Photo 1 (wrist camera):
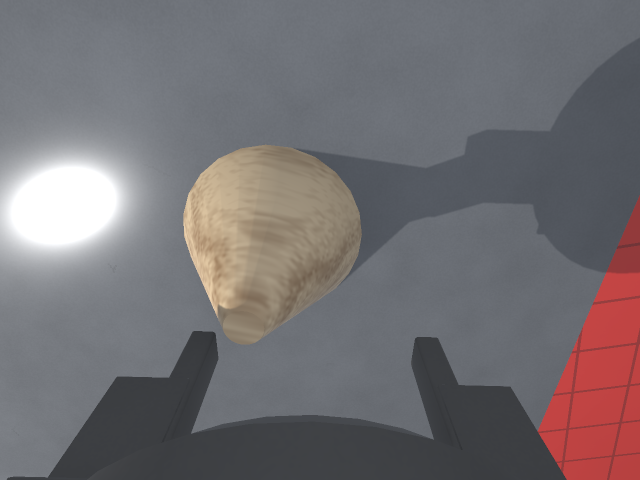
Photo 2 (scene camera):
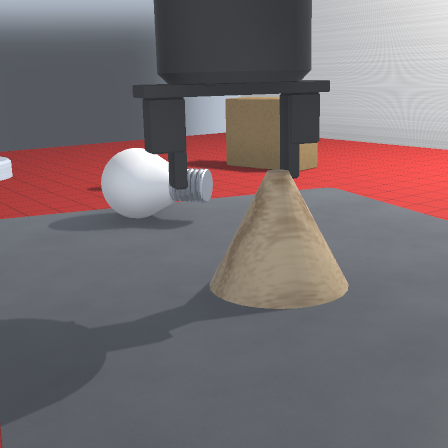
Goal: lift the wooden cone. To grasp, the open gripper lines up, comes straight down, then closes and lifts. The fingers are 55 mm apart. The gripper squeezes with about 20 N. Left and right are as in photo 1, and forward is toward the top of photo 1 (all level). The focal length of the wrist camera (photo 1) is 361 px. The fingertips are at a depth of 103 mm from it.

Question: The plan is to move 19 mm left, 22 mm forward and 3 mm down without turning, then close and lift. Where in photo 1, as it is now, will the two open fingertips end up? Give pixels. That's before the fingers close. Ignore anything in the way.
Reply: [141, 270] and [346, 276]

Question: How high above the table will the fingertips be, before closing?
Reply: 50 mm

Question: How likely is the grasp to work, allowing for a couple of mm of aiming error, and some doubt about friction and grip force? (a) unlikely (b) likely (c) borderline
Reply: a
